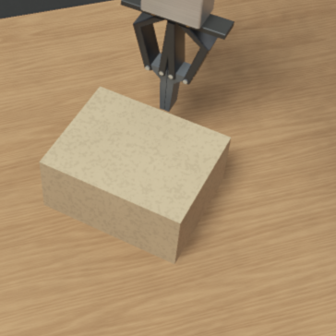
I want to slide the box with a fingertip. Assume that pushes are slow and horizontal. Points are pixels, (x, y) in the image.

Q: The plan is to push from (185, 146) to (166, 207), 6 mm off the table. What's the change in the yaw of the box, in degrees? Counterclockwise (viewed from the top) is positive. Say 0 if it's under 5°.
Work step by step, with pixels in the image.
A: In the image, it goes mostly down.
The center of mass is at (135, 171). Projected to the push's height, it's at (134, 189).
The push's line passes right of the center of mass.
Pushing down, right of the center of mass, turns it clockwise.
Answer: -19
